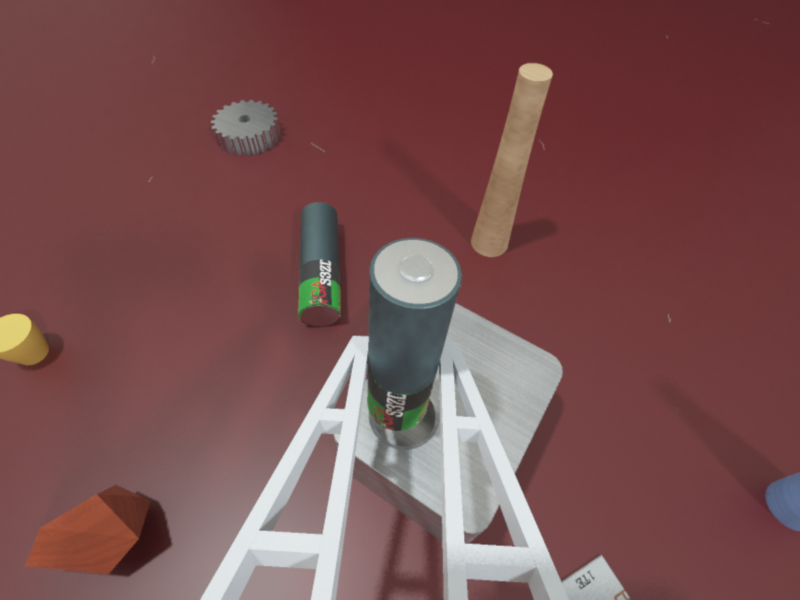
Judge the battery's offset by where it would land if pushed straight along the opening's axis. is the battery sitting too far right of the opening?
no
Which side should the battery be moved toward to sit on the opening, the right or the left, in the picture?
right
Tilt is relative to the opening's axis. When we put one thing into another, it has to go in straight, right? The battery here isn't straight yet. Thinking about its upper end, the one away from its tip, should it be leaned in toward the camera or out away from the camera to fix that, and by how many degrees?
In toward the camera, 3.1 degrees.
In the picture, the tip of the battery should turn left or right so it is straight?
right
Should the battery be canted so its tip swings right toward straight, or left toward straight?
Right
